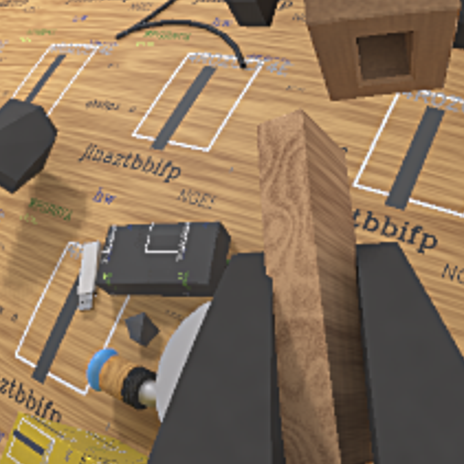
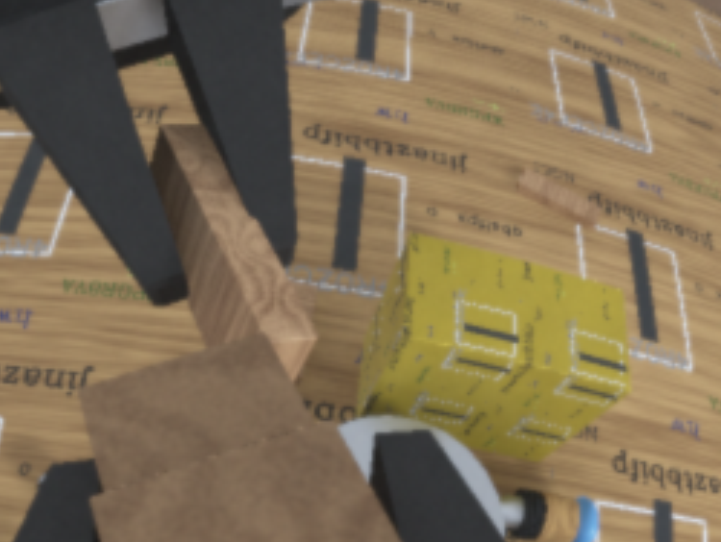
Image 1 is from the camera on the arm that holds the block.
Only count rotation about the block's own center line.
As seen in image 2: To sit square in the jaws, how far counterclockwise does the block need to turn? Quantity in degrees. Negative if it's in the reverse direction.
23
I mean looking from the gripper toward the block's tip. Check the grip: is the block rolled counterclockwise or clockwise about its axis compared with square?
Counterclockwise
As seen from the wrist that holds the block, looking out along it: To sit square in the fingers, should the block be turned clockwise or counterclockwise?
Clockwise
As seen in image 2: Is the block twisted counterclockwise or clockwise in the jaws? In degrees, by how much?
Clockwise, 23°
